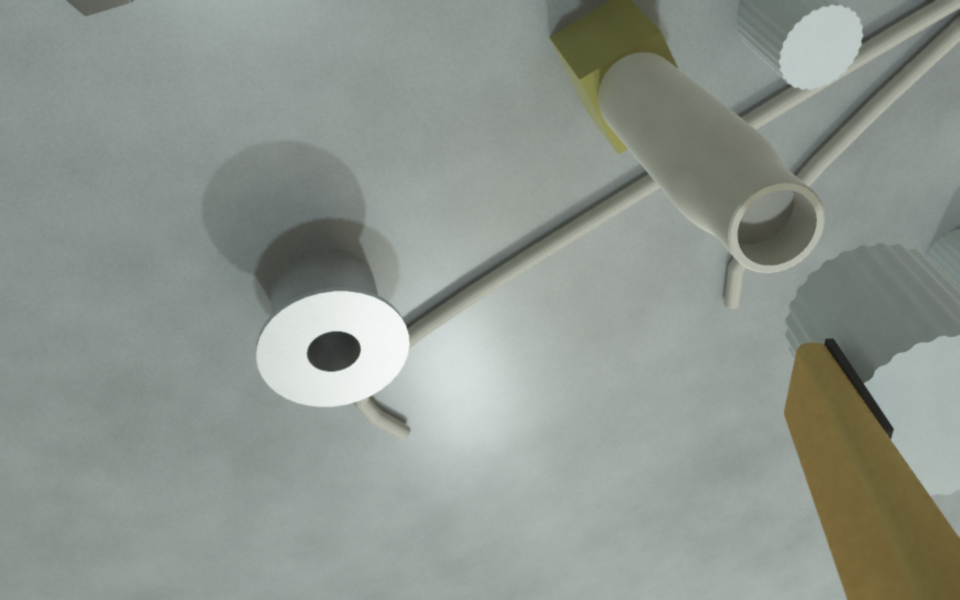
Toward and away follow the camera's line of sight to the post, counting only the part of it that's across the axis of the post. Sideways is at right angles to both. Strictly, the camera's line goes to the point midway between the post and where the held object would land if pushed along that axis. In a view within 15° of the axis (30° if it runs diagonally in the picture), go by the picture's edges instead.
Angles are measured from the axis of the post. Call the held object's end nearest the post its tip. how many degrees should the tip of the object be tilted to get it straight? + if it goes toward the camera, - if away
+5.2°

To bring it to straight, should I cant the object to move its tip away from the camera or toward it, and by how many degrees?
Tip toward the camera, 5.2°

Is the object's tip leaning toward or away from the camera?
It's leaning away from the camera.

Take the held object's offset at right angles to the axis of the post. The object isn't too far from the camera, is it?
Yes, it is.

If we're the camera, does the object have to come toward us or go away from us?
toward us

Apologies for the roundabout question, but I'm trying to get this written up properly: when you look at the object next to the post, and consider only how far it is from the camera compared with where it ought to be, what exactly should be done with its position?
Move it closer to the camera

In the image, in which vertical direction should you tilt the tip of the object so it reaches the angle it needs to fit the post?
Down

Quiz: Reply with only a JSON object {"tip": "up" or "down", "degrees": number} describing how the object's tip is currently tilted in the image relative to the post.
{"tip": "up", "degrees": 4.9}
